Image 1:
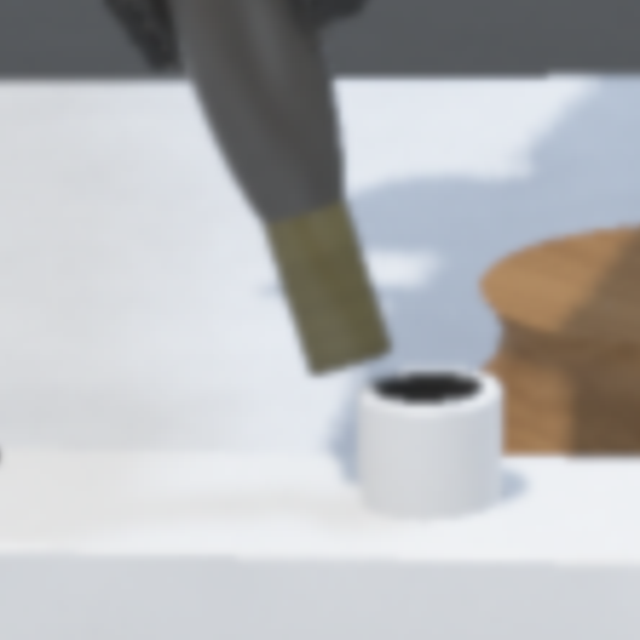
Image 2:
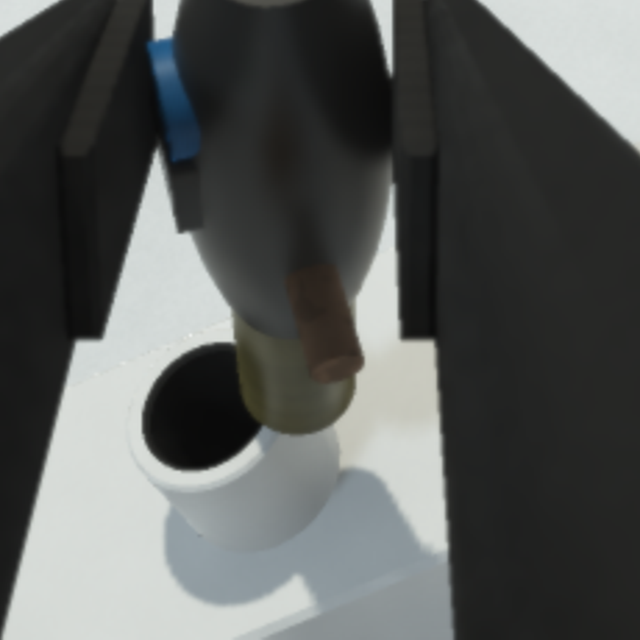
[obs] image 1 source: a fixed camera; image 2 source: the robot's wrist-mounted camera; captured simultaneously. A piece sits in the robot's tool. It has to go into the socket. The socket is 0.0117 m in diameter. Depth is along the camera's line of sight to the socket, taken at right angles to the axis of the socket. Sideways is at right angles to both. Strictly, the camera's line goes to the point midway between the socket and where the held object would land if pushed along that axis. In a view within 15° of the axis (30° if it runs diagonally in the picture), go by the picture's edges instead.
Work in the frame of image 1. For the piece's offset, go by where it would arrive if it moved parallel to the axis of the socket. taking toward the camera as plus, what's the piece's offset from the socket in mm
-4.2 mm

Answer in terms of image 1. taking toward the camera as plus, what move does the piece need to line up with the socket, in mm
+4.2 mm

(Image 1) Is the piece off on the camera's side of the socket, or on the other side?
the other side

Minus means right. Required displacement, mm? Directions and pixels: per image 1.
-8.7 mm

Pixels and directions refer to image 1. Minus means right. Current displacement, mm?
8.7 mm

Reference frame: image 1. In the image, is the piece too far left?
Yes

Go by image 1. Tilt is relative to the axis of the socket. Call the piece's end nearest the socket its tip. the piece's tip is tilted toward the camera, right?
yes

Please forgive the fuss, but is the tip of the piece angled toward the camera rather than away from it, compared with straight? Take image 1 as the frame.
Yes

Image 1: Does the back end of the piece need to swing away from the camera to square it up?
No

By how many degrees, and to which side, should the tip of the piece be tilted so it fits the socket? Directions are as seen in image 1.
16° to the left

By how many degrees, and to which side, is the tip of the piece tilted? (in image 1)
16° to the right

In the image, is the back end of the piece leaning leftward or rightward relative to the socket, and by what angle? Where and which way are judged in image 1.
Leftward, 16°
